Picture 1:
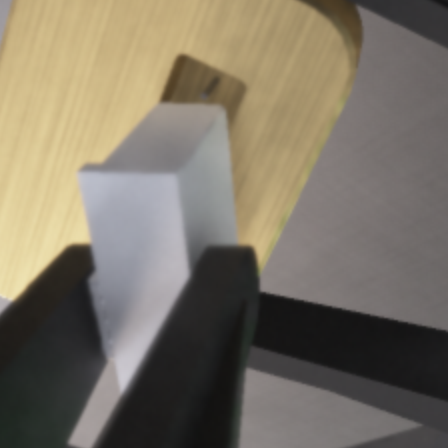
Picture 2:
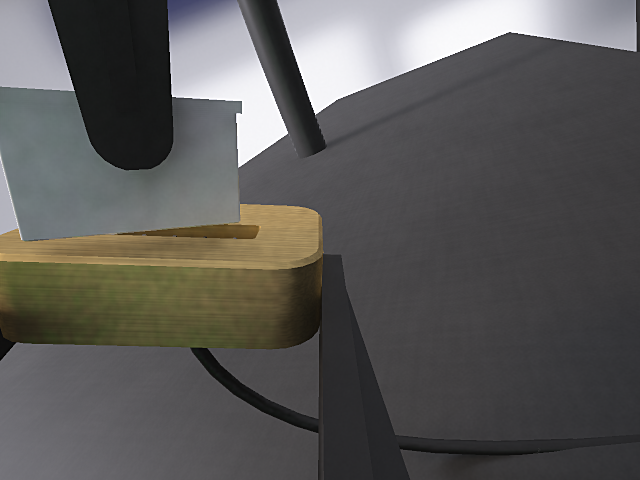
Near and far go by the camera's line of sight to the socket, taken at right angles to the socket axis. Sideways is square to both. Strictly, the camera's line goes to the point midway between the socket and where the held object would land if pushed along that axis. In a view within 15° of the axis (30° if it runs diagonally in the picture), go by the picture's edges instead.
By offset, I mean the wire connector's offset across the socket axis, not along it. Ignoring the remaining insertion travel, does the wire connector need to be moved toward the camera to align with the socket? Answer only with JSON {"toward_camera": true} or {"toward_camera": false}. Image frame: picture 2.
{"toward_camera": false}

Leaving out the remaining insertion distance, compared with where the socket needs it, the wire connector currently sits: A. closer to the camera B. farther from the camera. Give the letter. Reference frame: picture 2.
A

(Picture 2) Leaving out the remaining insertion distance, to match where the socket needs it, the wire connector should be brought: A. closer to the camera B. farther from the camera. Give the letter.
B

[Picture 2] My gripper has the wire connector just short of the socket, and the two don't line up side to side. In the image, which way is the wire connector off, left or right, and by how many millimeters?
Left, 5 mm

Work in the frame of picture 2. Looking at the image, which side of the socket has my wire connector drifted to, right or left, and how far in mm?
Left, 5 mm

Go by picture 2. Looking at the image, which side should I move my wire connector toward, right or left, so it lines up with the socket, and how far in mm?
Right, 5 mm
